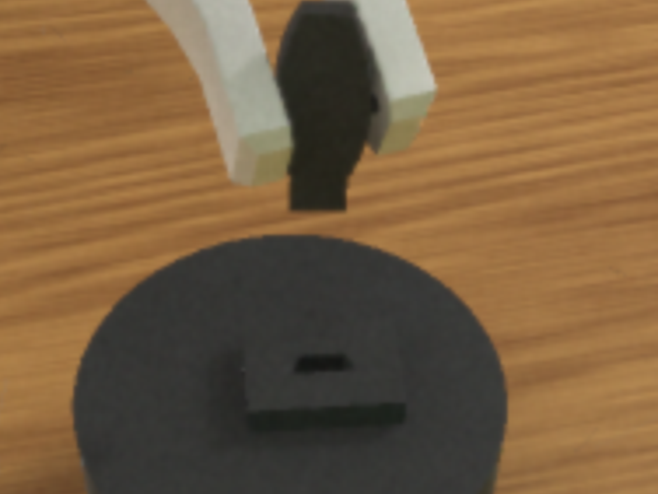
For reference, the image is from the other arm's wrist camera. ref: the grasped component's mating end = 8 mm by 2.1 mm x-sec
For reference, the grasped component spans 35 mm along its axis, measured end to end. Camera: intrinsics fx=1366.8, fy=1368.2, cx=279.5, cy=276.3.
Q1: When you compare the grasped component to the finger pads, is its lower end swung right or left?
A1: Left
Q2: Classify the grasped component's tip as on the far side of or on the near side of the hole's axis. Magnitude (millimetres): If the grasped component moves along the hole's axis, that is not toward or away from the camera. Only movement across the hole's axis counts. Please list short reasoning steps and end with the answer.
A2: Lower end at (317, 207), hole at (322, 362)
Gap along the axis ≈ 24.1 mm
Pushed straight in, it lands at (316, 319)
Its miss has a component of 43.5 px to the far side
Scale that way ≈ 5.05 px/mm
Offset = 43.5 / 5.05 = 8.6 mm
=> 8.6 mm to the far side
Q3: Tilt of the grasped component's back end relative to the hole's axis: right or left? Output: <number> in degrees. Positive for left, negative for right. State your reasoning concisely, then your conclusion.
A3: Lower end at (317, 207)
30 mm back along its center line: (324, 42)
If it were straight, that would be at (318, 34)
The difference has a component of 6.3 px right
At about 8.03 px/mm, that's 6.3 / 8.03 = 0.8 mm
Its back end leans asin(0.8 / 30) = 2° that way, so its lower end points left
=> -2
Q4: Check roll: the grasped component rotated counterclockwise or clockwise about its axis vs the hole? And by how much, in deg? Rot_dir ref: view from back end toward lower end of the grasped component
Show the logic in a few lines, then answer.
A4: Across its lower end, its midline runs from (289, 206) to (344, 207)
Matched to the hole, that would run from (289, 208) to (344, 206)
So it's rolled about 4° clockwise
=> 4° clockwise
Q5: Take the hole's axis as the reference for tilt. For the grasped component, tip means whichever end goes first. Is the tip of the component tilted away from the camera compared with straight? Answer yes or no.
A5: yes
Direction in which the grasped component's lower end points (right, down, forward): [-0.01, 0.64, 0.77]
